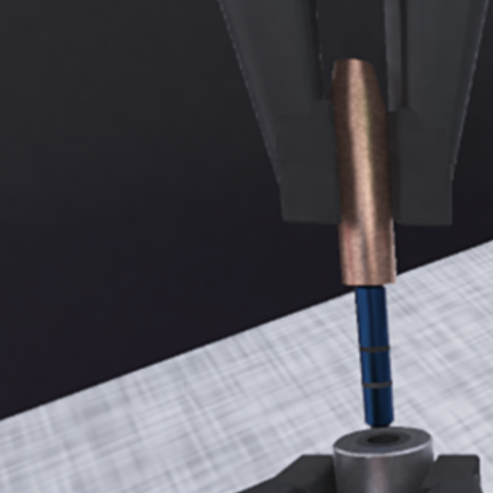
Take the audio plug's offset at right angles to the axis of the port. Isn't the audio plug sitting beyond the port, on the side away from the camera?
Yes

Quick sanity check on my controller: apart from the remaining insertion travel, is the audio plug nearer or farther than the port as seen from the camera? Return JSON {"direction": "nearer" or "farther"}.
{"direction": "farther"}

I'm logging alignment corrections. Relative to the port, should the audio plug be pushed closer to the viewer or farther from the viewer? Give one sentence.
It should be pushed closer to the viewer.
